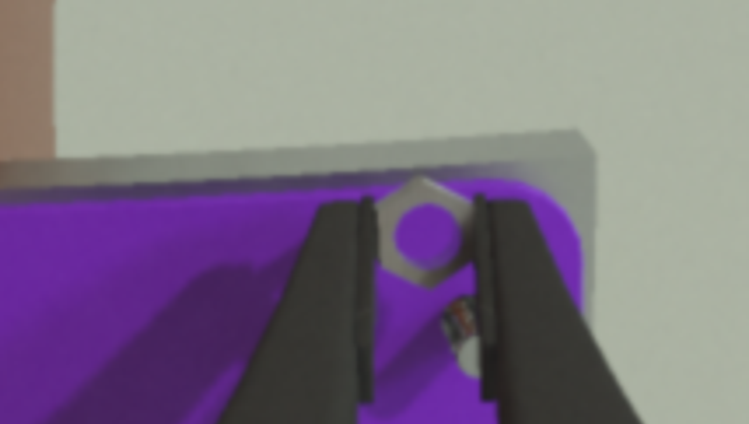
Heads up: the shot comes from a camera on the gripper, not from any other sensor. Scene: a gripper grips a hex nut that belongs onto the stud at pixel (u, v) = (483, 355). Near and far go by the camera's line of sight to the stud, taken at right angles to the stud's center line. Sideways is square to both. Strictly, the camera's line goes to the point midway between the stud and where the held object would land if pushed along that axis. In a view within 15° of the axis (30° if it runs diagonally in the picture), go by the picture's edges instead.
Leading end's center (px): (420, 228)
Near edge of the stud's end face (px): (474, 334)
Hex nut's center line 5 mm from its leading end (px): (427, 236)
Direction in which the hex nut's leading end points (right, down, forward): [-0.14, 0.03, 0.99]
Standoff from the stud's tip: 1.3 mm
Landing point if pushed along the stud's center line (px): (418, 223)

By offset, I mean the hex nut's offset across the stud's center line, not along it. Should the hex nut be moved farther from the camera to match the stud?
Yes

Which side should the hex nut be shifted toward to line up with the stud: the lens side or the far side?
the far side

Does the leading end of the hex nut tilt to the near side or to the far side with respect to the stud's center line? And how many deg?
12 deg to the far side

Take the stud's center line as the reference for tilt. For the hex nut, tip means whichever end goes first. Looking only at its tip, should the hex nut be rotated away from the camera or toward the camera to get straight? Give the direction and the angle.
Toward the camera, 12°
